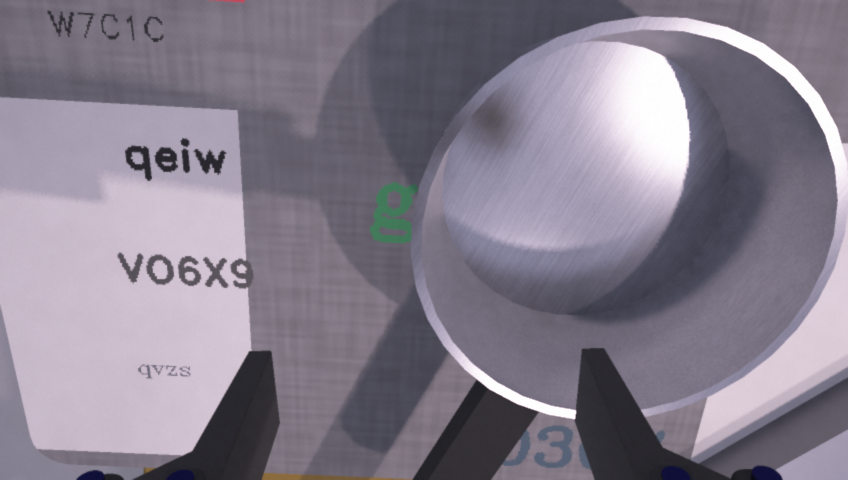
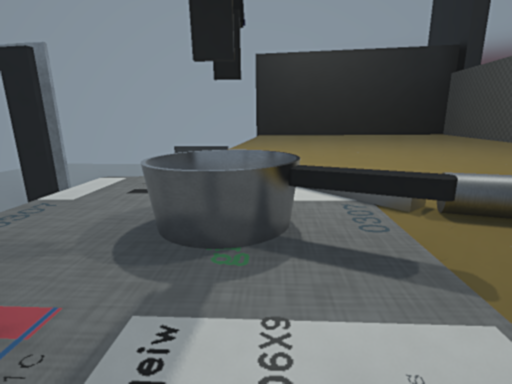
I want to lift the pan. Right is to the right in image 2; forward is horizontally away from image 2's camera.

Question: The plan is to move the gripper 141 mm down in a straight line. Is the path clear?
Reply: No.
